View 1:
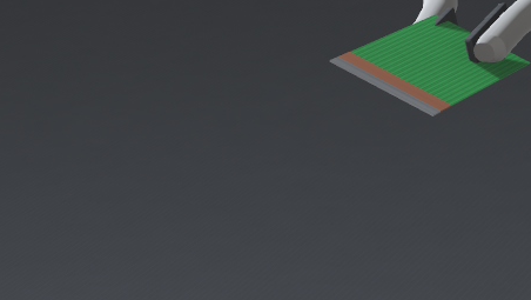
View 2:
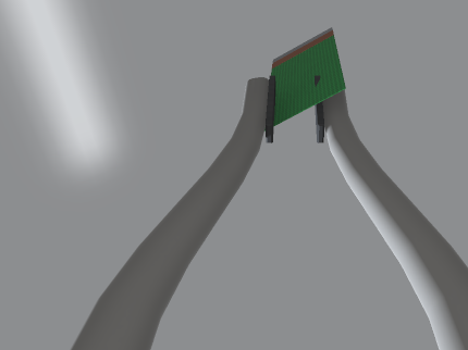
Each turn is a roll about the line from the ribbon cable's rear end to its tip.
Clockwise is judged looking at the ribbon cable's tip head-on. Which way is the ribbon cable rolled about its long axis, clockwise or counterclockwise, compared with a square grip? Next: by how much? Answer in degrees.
Clockwise, 31°
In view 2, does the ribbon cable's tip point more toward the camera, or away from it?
Away
